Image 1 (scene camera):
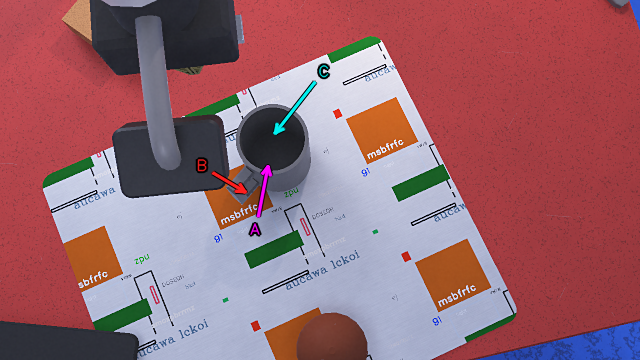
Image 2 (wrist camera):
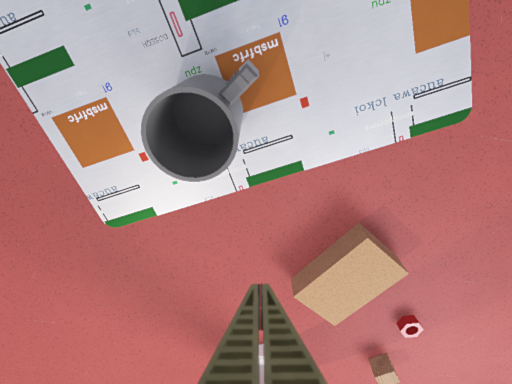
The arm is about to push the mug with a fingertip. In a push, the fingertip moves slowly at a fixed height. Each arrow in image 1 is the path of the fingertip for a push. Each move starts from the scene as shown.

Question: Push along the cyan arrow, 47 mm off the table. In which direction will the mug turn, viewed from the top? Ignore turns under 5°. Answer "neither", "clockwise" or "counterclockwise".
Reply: counterclockwise

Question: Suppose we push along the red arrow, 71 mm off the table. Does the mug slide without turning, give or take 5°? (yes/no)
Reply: no
